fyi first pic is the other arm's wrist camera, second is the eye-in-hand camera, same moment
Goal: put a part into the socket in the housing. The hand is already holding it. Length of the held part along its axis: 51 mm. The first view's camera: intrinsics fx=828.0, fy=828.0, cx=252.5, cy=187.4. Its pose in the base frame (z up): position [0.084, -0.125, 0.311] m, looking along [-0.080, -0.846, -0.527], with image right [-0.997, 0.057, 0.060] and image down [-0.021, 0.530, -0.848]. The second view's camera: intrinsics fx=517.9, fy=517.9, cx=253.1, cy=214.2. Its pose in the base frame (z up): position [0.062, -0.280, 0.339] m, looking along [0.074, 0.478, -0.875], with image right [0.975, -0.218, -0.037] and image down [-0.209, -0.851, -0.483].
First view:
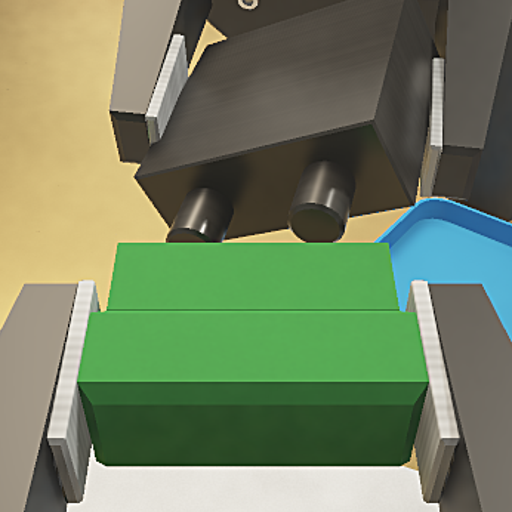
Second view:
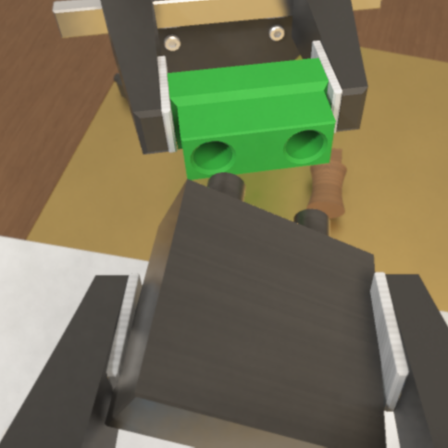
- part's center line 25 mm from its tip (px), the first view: (288, 134)
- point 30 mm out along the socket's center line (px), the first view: (253, 133)
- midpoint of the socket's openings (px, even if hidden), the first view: (253, 274)

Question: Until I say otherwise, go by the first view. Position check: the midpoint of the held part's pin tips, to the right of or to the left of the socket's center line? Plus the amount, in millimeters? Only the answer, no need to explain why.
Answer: 0.4 mm left

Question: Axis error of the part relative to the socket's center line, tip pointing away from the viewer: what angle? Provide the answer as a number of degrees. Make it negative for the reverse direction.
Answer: 1
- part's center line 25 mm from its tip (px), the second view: (260, 300)

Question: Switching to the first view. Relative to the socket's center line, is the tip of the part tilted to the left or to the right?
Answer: left

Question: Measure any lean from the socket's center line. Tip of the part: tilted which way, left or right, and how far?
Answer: 15° to the left

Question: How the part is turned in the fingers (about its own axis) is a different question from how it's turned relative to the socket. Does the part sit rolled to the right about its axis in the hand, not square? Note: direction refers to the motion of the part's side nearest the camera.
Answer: no

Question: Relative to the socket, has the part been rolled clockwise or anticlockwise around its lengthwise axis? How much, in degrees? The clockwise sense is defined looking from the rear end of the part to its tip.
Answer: 27 deg clockwise

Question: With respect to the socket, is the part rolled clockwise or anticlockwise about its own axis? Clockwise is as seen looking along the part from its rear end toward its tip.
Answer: clockwise

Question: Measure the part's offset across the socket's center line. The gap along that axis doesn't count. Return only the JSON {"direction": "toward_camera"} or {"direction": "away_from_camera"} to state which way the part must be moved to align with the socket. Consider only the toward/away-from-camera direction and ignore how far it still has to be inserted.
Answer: {"direction": "toward_camera"}

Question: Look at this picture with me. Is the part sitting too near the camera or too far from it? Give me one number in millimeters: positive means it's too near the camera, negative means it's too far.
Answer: -4.5 mm
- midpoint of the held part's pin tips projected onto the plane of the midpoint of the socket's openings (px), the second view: (261, 166)
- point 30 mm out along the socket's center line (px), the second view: (286, 260)
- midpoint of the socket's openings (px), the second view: (259, 152)
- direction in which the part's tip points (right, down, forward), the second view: [0.09, -0.76, 0.64]
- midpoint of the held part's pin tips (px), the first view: (249, 239)
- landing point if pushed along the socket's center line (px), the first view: (249, 297)
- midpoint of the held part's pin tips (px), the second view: (270, 201)
